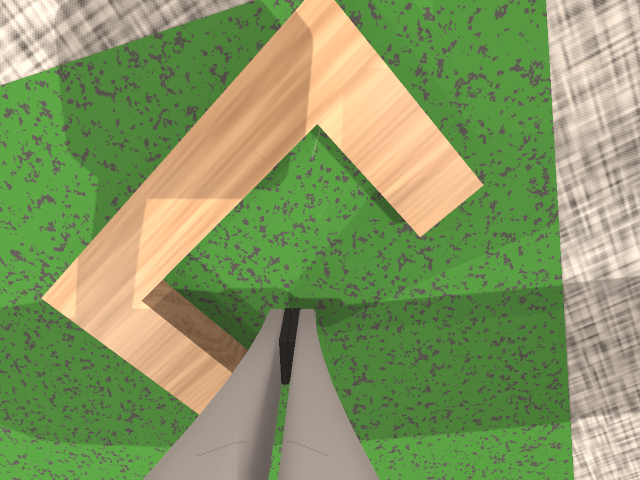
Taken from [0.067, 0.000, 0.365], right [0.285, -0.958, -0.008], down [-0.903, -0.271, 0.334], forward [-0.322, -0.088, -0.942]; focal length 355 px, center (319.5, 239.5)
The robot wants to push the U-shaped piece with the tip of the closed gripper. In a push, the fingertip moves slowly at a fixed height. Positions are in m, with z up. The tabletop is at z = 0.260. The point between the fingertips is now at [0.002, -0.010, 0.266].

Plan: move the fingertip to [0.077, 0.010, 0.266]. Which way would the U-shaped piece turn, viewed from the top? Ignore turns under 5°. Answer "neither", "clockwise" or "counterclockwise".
counterclockwise

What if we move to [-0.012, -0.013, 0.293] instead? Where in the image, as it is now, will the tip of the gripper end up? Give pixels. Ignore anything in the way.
[282, 429]
